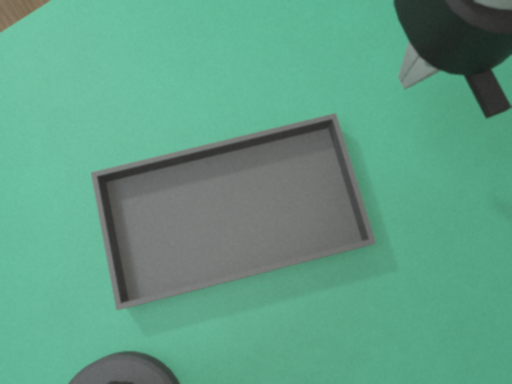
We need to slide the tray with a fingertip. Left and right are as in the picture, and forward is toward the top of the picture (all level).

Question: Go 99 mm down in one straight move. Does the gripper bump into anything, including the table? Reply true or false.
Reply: true
